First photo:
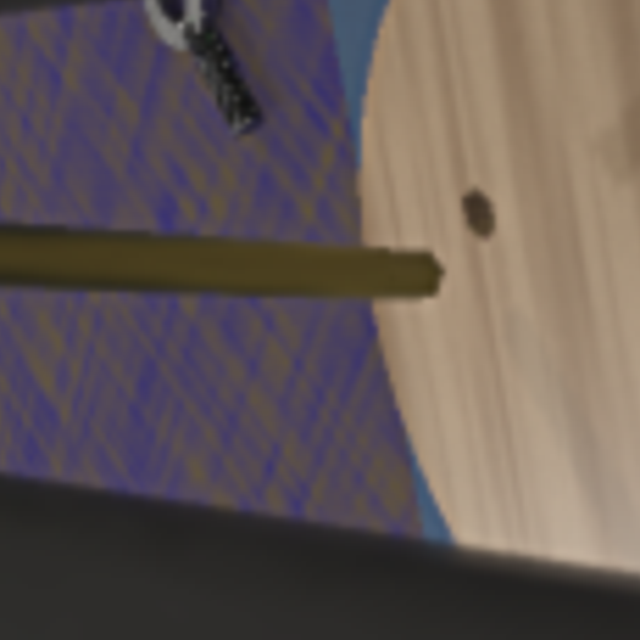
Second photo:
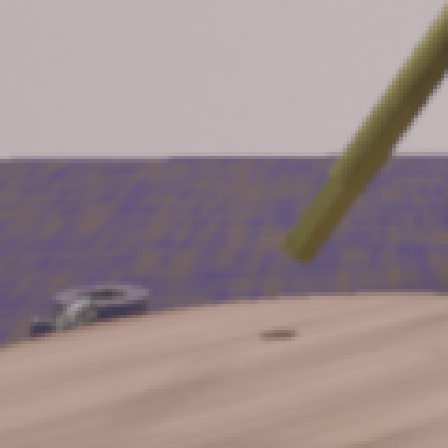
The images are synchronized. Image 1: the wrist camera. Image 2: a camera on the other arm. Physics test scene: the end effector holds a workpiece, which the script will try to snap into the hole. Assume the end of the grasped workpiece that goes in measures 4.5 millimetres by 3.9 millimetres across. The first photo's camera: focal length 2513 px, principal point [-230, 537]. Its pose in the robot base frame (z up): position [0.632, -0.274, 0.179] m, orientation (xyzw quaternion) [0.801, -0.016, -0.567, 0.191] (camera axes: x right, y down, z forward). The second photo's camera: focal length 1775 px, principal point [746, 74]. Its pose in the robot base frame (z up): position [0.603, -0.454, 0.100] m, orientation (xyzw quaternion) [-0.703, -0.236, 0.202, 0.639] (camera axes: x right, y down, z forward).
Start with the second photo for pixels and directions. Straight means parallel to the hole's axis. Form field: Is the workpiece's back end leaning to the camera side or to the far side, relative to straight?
The back end leans 11° to the camera side.
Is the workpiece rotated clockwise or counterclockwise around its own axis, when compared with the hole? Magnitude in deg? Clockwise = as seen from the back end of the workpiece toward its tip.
Can't tell exactly from this view: probably between 35 degrees clockwise and 6 degrees clockwise. A closer look or another angle would help.
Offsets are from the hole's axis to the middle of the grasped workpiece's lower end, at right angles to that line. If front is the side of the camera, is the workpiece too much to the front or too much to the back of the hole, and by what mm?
Too much to the front, 5.4 mm.
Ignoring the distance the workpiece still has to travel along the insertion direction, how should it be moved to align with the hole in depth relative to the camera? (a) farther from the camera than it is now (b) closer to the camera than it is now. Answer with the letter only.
a
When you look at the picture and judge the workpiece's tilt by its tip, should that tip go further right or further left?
The tip should go further right.
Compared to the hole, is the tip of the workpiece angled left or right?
Left.
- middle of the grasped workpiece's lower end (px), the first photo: [422, 276]
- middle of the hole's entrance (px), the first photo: [478, 214]
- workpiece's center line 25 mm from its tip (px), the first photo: [275, 268]
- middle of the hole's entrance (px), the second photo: [279, 334]
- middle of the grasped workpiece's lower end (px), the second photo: [295, 254]
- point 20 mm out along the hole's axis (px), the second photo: [277, 159]
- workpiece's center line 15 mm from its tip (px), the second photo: [372, 145]
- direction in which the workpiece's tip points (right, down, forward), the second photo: [-0.58, 0.81, 0.09]
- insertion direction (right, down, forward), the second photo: [-0.02, 0.99, 0.10]
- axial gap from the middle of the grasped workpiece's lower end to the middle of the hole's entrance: 10.2 mm
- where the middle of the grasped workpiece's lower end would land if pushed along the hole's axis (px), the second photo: [296, 345]
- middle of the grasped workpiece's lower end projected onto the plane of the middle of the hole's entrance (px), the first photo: [519, 241]
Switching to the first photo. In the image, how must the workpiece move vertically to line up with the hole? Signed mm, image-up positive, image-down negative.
+3.4 mm
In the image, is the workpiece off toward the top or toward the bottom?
Bottom
